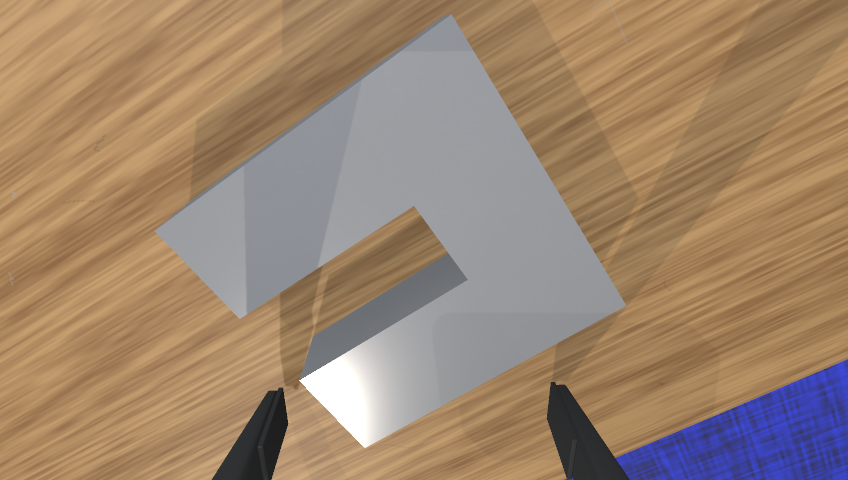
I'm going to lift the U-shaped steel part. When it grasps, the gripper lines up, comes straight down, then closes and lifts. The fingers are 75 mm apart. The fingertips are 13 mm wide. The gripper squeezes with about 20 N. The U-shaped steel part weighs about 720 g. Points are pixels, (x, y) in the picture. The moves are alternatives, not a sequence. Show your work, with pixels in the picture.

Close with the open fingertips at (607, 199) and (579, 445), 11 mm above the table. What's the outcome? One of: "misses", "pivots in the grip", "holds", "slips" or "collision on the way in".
Way in: clear.
The fingers overlap it by 8 mm from their tips.
They meet a corner or a slope.
That's too steep for friction to hold.
Answer: slips

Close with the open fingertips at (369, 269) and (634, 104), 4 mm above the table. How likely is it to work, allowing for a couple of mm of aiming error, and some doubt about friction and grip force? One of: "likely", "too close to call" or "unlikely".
Way in: clear.
The fingers overlap it by 15 mm from their tips.
Width at the pads: 27 mm
Once gripped, the pads press on it head-on.
Weight: about 720 g
Center of mass: (411, 245), 23 mm horizontally from the middle of where it's gripped
The pads can hold that.
Answer: likely
